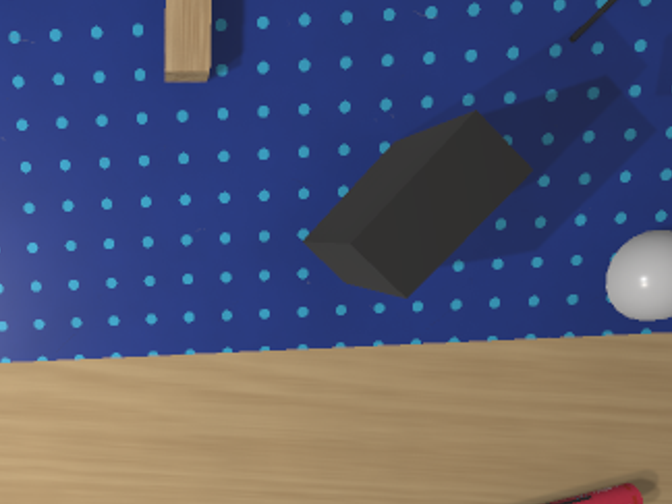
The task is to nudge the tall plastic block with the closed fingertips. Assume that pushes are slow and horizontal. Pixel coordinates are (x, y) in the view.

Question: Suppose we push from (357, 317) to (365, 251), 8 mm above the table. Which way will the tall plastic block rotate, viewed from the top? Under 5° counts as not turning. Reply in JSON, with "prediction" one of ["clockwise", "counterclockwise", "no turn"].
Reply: {"prediction": "clockwise"}
